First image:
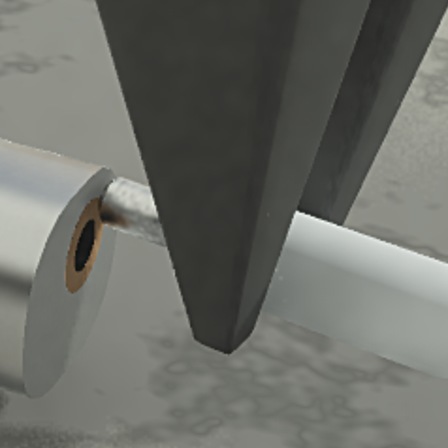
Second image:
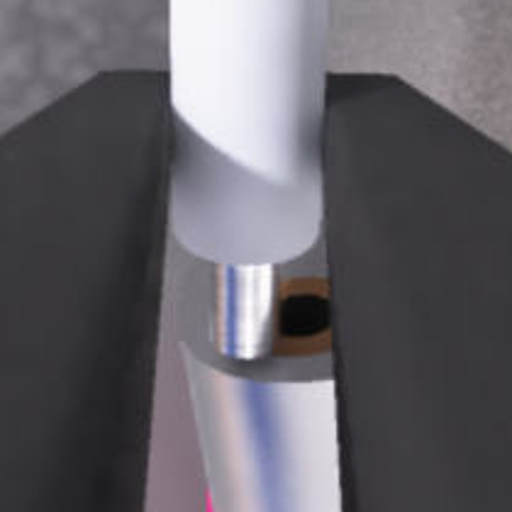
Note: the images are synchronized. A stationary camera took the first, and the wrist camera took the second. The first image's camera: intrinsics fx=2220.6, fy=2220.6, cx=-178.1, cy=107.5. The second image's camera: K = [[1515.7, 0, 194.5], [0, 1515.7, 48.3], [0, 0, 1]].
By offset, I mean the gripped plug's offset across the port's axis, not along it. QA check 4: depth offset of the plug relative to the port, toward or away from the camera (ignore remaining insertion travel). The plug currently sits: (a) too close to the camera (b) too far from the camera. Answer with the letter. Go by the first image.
b

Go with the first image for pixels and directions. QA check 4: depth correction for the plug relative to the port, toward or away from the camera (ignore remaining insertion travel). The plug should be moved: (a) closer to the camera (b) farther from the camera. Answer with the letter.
a

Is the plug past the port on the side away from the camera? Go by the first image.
Yes

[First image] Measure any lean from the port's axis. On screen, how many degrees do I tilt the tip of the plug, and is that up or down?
4°, down

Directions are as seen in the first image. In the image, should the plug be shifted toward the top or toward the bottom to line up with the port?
Toward the bottom

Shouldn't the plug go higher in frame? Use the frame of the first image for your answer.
No

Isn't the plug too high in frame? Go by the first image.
Yes

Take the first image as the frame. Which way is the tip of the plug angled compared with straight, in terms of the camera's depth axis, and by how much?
Away from the camera, 7°
